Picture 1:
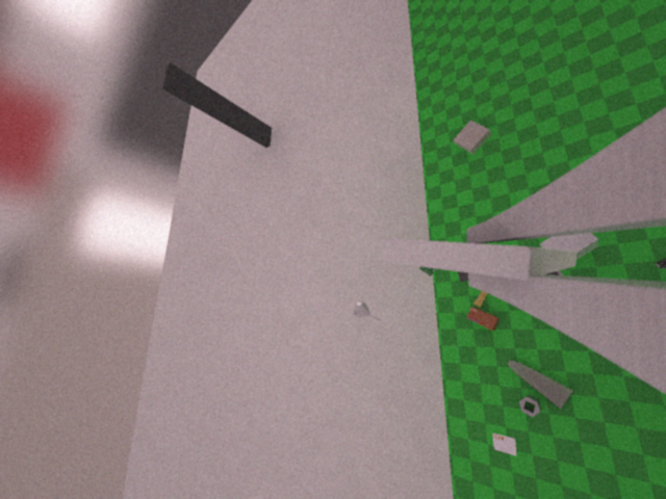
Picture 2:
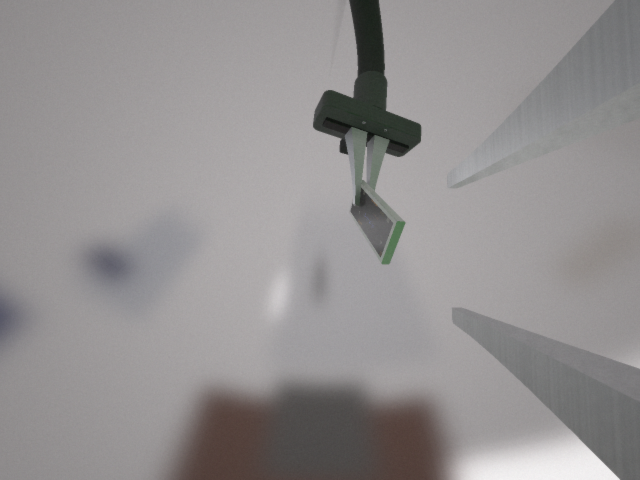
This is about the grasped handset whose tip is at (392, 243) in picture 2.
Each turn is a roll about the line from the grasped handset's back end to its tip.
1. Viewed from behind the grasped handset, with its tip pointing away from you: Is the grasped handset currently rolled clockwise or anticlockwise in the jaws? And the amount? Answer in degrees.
7° clockwise

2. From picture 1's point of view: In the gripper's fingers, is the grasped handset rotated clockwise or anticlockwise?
clockwise

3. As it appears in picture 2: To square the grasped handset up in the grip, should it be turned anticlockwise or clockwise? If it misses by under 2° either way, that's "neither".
clockwise
